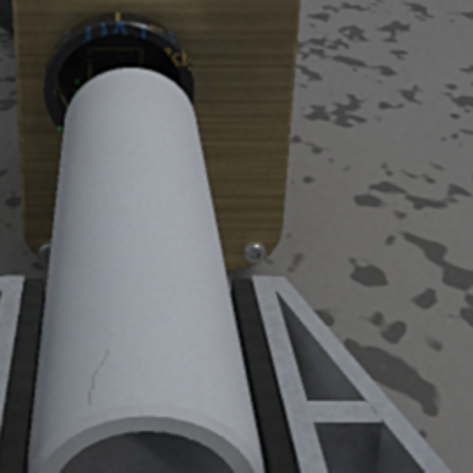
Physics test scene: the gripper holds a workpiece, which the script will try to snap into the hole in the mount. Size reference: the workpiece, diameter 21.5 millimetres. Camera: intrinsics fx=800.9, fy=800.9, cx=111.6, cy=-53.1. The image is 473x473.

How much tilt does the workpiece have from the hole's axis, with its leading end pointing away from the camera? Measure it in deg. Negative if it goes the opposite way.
0
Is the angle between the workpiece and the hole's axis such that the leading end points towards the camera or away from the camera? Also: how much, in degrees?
0°
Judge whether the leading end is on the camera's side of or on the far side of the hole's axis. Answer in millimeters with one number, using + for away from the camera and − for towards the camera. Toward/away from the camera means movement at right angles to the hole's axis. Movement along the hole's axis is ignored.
1
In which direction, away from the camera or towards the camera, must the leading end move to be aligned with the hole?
Towards
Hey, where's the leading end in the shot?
(130, 127)
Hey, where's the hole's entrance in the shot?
(119, 91)
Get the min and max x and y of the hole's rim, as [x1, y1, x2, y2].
[55, 34, 182, 147]
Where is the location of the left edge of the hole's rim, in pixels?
(55, 93)
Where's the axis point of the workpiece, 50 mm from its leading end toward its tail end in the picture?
(140, 376)
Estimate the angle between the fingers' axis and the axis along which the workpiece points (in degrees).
0°
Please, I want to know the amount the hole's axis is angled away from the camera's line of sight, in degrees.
28°
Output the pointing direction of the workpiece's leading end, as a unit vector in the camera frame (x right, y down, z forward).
[0.00, -0.30, 0.95]
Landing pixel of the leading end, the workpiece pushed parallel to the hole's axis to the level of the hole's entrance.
(129, 96)
